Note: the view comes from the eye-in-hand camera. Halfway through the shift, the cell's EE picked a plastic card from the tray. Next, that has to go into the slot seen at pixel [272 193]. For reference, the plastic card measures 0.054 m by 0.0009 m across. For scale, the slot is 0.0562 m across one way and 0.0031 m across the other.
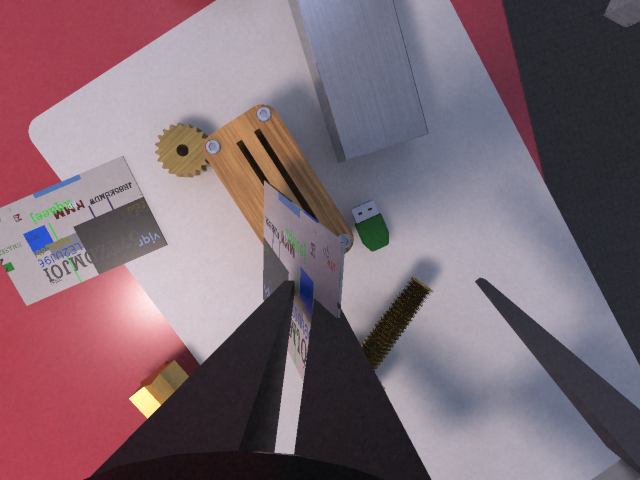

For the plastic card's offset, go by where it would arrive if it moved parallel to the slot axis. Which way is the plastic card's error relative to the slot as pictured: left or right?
Left

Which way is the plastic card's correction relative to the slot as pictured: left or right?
Right

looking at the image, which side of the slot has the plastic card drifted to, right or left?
left

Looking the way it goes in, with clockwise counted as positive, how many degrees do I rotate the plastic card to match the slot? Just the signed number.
-33

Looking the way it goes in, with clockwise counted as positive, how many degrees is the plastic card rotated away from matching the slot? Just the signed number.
+33

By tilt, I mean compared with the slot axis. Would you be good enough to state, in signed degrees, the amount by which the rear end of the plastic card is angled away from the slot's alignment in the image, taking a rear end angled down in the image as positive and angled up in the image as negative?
+13°

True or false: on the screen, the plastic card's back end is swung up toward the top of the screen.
False

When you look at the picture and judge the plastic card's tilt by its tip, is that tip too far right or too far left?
The tip is too far left.

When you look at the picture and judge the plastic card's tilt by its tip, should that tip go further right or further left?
The tip should go further right.

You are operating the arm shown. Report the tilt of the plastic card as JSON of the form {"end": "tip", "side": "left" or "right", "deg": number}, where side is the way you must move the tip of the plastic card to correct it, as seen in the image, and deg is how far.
{"end": "tip", "side": "right", "deg": 16}

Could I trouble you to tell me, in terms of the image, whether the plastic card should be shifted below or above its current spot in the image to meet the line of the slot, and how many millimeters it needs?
Above, 21.2 mm
